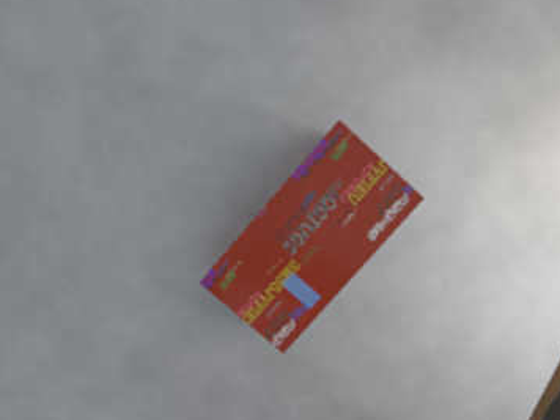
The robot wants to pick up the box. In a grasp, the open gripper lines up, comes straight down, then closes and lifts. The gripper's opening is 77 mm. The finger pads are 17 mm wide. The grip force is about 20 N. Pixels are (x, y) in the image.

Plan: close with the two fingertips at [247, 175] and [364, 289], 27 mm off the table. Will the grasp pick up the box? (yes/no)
yes
